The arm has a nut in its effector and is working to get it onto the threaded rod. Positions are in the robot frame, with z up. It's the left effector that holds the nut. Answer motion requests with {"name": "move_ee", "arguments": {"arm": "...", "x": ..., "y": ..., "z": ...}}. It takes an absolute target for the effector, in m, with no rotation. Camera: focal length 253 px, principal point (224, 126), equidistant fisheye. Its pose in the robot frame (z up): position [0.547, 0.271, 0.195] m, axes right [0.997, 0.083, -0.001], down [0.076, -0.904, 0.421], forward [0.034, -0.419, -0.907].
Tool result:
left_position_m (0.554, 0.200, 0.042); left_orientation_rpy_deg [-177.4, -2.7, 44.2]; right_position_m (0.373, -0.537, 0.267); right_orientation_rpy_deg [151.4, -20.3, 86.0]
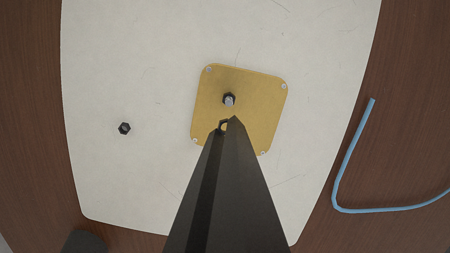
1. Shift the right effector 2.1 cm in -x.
{"name": "move_ee", "arguments": {"arm": "right", "x": 0.352, "y": -0.537, "z": 0.267}}
